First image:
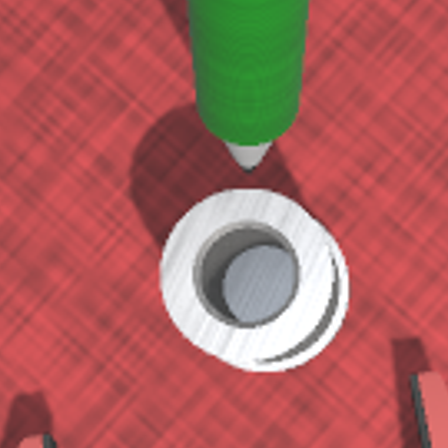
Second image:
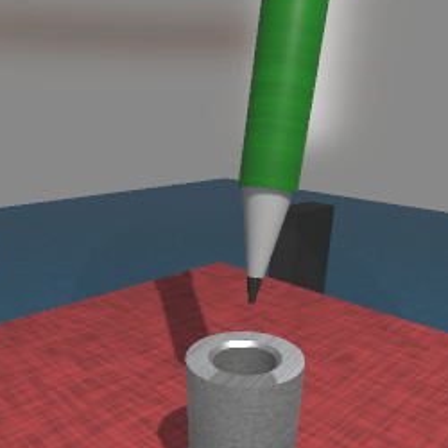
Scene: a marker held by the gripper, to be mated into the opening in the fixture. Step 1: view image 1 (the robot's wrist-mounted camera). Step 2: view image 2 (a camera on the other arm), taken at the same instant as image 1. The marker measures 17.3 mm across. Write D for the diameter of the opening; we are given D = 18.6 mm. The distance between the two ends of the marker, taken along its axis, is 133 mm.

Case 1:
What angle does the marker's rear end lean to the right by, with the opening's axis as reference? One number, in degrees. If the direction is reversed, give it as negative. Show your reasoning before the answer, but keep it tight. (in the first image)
Leading end at x=248, y=170
50 mm back along its center line: x=248, y=51
If it were straight, that would be at x=213, y=119
The difference has a component of 33.5 px to the right
At about 6.51 px/mm, that's 33.5 / 6.51 = 5.1 mm
Its rear end leans asin(5.1 / 50) = 6° that way, so its leading end points to the left
Final answer: 6

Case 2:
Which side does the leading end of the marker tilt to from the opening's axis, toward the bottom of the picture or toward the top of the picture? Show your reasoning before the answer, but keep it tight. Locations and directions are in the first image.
Leading end at x=248, y=170
50 mm back along its center line: x=248, y=51
If it were straight, that would be at x=213, y=119
The difference has a component of 69.2 px toward the top of the picture
At about 6.43 px/mm, that's 69.2 / 6.43 = 10.8 mm
Its rear end leans asin(10.8 / 50) = 12° that way, so its leading end points toward the bottom of the picture
Final answer: Down

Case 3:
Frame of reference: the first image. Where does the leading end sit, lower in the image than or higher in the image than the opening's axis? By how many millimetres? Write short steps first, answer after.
Leading end at x=248, y=170, opening at x=246, y=274
Gap along the axis ≈ 8.7 mm
Pushed straight in, it lands at x=252, y=177
Its miss has a component of 96.8 px toward the top of the picture
Scale that way ≈ 5.05 px/mm
Offset = 96.8 / 5.05 = 19.2 mm
Final answer: 19.2 mm higher
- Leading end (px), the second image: x=251, y=303
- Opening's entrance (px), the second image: x=245, y=356
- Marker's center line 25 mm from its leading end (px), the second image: x=263, y=219
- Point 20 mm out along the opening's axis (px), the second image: x=247, y=289
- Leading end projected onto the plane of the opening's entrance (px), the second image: x=250, y=328

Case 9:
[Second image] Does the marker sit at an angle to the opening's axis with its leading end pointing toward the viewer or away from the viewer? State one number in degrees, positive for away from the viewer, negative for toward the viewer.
-13

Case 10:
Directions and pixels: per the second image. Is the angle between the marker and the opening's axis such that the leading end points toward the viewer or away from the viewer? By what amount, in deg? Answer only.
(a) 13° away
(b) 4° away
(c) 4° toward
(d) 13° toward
d
